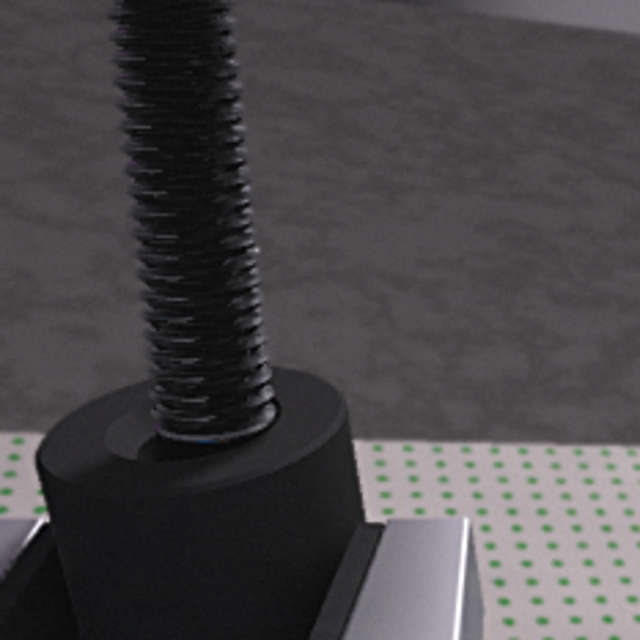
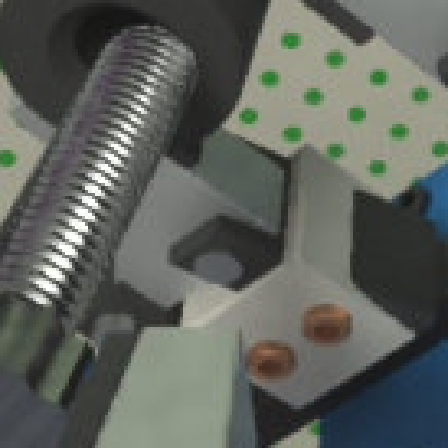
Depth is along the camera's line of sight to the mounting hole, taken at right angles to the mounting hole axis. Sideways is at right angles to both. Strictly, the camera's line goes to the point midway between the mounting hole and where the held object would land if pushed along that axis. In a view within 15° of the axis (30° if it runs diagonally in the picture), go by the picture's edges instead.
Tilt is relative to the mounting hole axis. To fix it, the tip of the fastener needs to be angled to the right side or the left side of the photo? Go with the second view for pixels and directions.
It needs to be angled to the left side.

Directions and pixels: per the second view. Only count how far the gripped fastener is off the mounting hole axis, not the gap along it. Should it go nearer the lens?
No

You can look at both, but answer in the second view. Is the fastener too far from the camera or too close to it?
Too close to the camera, by 1 mm.

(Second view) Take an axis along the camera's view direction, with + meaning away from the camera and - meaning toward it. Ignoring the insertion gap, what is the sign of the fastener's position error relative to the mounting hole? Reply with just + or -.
-

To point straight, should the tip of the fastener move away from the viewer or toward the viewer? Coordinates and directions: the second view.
toward

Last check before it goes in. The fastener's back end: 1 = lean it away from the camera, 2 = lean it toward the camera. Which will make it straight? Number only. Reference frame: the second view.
1

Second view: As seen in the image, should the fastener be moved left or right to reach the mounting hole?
Left
